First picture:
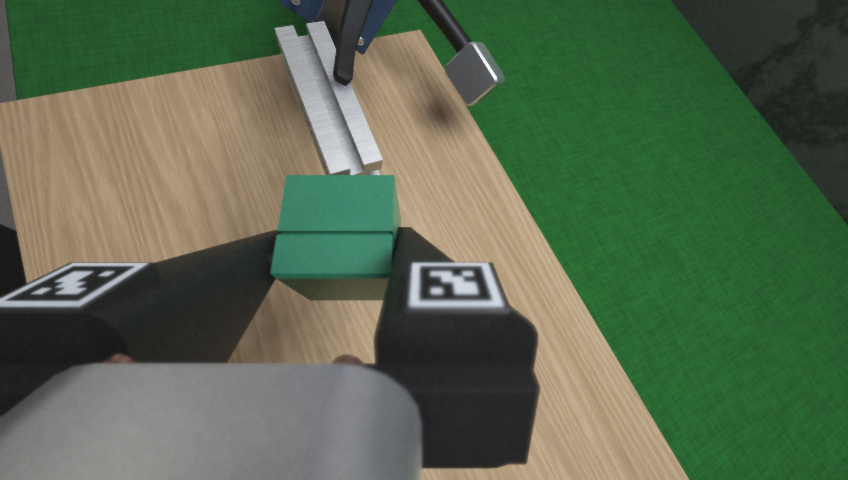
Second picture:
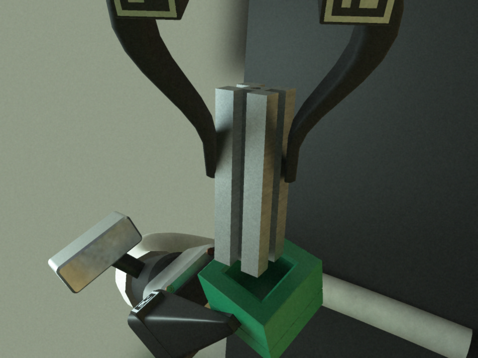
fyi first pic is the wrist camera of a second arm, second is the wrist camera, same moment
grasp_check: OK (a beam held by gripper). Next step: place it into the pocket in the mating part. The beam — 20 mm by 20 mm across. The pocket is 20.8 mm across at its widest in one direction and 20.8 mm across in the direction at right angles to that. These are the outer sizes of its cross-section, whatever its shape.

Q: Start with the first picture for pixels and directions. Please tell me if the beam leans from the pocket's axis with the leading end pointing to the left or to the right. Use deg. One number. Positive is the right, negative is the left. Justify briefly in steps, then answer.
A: Leading end at (356, 179)
50 mm back along its center line: (315, 76)
If it were straight, that would be at (364, 81)
The difference has a component of 48.6 px to the left
At about 2.4 px/mm, that's 48.6 / 2.4 = 20.2 mm
Its rear end leans asin(20.2 / 50) = 24° that way, so its leading end points to the right
Answer: +24
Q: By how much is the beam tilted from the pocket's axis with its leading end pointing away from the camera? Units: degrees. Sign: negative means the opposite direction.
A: +3
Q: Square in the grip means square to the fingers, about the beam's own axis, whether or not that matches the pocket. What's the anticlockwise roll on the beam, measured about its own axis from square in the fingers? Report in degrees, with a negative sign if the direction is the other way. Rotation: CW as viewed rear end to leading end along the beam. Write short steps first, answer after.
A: Across its leading end, its midline runs from (332, 186) to (380, 172)
Square in the fingers, that would run from (334, 179) to (377, 178)
So it's rolled about 28° clockwise
Answer: -28
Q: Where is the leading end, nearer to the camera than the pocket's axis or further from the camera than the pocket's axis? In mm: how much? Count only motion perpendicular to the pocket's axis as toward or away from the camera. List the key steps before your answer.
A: The first picture: leading end at (356, 179), pocket at (351, 199)
The second picture: leading end at (249, 256), pocket at (258, 267)
Let g be the gap along the axis, d the offset away from the first picture's camera, and s the offset to the right in the first picture
s ≈ 1.6 mm
In the first picture it looks 8.2 mm out along the axis: 0.89 g - 0.45 d = 8.2
In the second picture it looks -2.9 mm across the axis (right is positive): 0.79 d - 0.62 s = -2.9
Solving: g = 8.0 mm, d = -2.4 mm
Answer: 2.4 mm nearer
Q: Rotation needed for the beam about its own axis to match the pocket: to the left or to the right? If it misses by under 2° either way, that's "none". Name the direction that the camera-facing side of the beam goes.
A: left
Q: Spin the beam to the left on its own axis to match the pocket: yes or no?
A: yes
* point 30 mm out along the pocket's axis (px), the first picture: (356, 135)
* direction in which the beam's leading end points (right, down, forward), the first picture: [0.39, 0.90, -0.20]
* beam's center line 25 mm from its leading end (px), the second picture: (251, 200)
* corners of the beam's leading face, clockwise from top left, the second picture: (214, 259), (242, 239), (283, 254), (257, 277)
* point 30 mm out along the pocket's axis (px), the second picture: (249, 220)
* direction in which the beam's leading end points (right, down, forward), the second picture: [-0.03, 0.93, 0.36]
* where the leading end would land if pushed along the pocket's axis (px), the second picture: (251, 268)
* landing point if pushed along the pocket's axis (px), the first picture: (355, 196)
